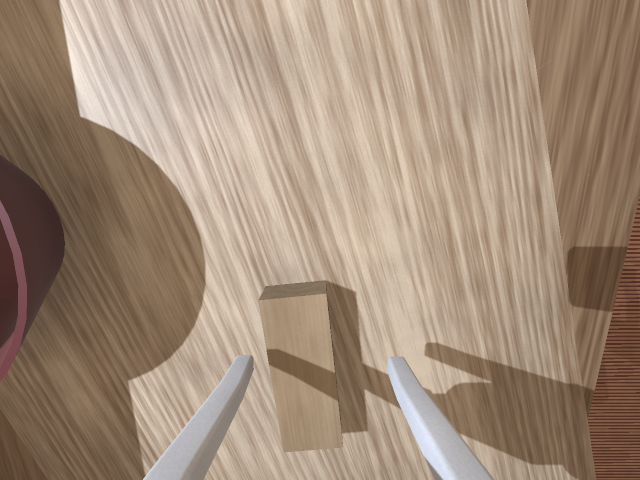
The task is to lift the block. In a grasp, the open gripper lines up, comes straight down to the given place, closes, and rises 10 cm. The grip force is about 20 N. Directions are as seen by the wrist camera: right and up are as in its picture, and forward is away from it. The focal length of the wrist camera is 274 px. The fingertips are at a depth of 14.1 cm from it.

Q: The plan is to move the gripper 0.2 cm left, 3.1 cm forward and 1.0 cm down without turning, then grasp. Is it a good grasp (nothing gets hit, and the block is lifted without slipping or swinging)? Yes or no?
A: Yes

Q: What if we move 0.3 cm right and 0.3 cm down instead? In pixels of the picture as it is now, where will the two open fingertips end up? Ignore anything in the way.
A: [260, 369] and [394, 370]

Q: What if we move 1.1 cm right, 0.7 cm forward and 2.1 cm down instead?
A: [276, 396] and [404, 397]

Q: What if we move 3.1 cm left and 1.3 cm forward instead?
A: [204, 353] and [326, 354]

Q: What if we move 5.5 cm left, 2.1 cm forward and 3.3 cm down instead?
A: [168, 403] and [285, 404]

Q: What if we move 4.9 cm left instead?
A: [158, 363] and [292, 364]

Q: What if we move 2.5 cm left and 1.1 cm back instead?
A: [194, 374] and [339, 375]

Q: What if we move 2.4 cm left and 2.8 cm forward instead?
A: [225, 342] and [336, 343]

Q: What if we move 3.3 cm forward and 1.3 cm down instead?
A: [266, 360] and [374, 361]
